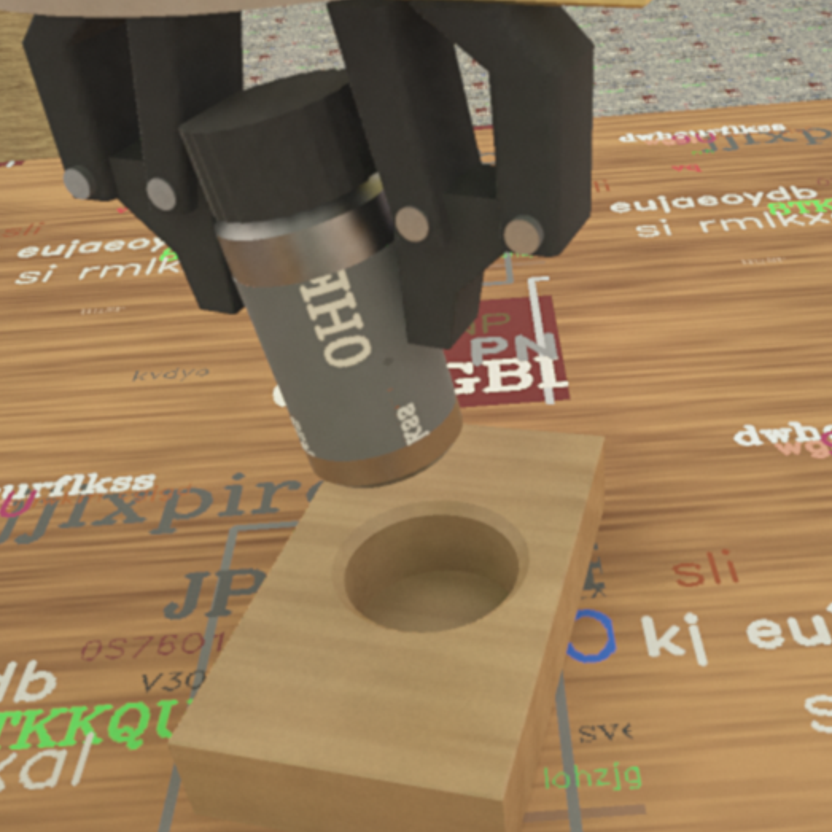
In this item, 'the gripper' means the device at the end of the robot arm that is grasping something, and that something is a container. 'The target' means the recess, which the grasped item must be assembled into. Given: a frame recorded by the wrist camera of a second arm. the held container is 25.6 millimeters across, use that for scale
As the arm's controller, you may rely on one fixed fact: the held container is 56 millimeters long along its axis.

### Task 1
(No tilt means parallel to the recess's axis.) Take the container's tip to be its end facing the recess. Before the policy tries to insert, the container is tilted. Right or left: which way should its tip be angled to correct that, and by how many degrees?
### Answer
Left, 9.7 degrees

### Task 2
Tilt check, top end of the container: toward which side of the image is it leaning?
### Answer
Left

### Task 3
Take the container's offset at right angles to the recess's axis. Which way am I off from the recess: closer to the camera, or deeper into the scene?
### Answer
Deeper into the scene.

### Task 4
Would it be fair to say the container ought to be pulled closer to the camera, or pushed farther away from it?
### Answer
pulled

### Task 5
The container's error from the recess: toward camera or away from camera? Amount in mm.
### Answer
Away from camera, 2 mm.

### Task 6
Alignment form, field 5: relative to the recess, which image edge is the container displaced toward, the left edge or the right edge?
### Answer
Left edge

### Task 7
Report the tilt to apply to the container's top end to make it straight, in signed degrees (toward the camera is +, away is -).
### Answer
+5.2°
